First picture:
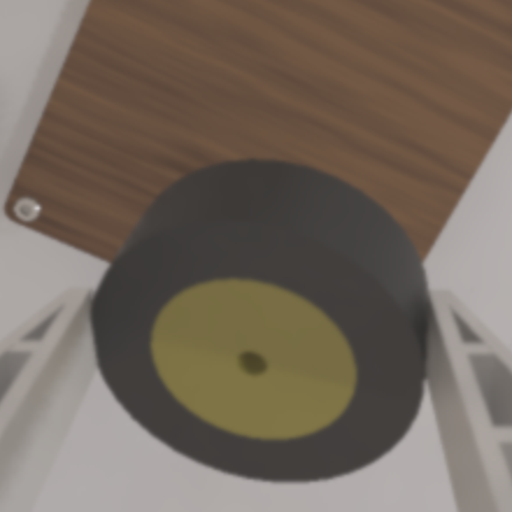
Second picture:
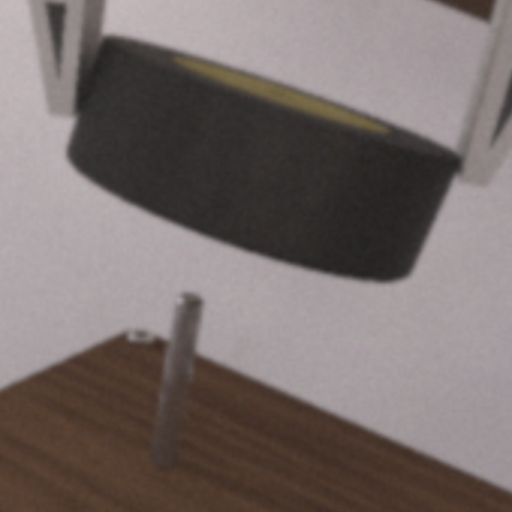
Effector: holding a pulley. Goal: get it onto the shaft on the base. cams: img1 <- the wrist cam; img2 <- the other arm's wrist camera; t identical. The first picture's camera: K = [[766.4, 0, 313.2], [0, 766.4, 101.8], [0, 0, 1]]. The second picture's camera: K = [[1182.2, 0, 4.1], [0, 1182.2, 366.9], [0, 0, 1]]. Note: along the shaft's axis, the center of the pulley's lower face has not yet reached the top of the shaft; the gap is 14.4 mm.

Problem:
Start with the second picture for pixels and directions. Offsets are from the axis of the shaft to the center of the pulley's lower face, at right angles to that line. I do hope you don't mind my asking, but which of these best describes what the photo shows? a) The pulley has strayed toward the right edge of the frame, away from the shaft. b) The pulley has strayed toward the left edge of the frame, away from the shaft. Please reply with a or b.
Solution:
a
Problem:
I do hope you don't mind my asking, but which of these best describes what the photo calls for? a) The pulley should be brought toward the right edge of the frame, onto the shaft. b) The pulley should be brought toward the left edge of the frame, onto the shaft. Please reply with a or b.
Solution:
b
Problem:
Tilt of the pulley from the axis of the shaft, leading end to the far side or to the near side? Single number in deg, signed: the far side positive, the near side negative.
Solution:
-10
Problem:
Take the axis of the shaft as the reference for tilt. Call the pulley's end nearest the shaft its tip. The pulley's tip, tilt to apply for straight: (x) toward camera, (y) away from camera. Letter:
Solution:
y
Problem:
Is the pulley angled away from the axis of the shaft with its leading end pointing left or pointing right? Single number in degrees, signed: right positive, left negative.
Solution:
-11
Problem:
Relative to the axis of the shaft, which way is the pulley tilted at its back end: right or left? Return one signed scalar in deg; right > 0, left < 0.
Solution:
11
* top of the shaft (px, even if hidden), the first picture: [301, 244]
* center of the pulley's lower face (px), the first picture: [276, 288]
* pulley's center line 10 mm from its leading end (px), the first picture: [263, 327]
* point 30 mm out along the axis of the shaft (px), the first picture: [300, 328]
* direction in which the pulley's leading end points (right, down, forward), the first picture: [0.17, -0.43, 0.88]
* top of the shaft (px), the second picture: [190, 297]
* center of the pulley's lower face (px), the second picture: [234, 211]
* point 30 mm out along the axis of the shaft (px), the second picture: [221, 108]
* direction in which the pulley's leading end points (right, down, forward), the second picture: [-0.30, 0.89, 0.34]
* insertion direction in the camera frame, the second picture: [-0.08, 0.88, 0.47]
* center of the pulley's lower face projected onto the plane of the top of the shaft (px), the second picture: [219, 298]
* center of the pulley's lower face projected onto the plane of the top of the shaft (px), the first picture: [279, 251]
